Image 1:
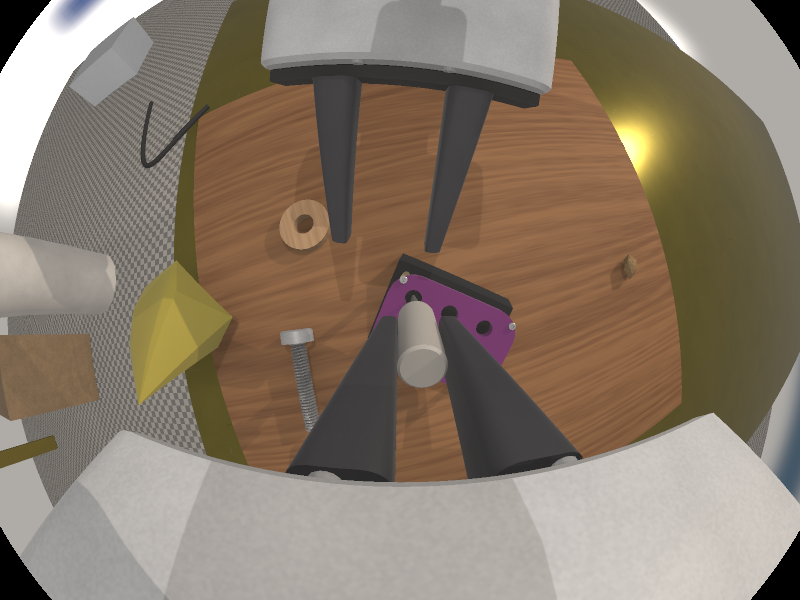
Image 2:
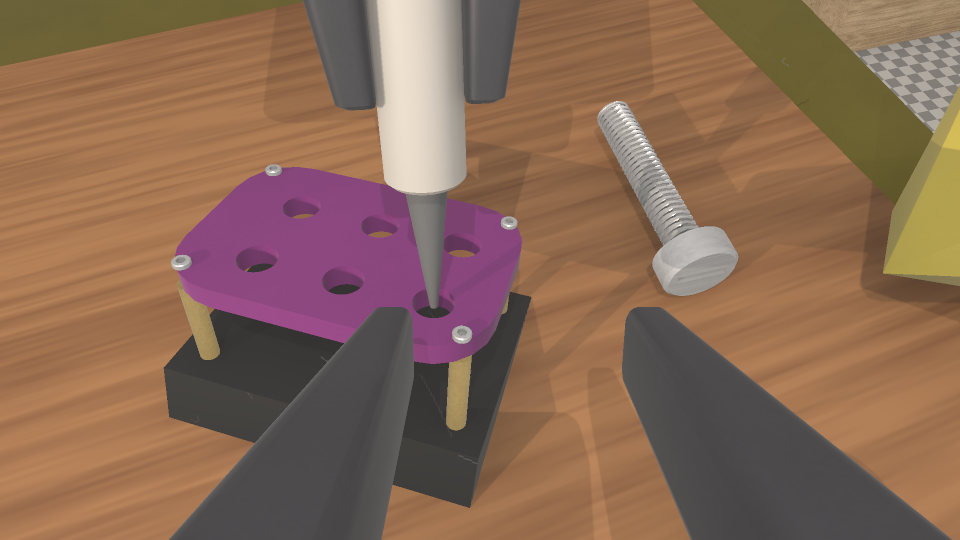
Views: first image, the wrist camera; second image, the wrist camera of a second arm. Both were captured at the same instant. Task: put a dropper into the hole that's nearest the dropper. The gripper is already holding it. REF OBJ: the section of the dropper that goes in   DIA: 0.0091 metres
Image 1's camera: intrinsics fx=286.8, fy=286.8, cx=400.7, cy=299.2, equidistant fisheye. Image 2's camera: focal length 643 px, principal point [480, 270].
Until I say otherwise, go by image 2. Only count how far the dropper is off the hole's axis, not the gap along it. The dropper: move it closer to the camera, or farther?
Farther
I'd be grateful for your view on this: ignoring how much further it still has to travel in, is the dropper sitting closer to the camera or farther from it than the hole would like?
closer
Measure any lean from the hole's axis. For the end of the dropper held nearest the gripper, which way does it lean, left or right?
left
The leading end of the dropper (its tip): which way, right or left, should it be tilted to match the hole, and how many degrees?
Left, 4.3°
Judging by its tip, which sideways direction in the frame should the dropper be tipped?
Left
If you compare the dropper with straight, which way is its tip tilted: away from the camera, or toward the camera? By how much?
Toward the camera, 8.6 degrees
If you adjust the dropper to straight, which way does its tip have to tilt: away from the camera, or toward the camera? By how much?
Away from the camera, 8.6 degrees
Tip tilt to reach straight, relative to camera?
8.6° away from the camera.
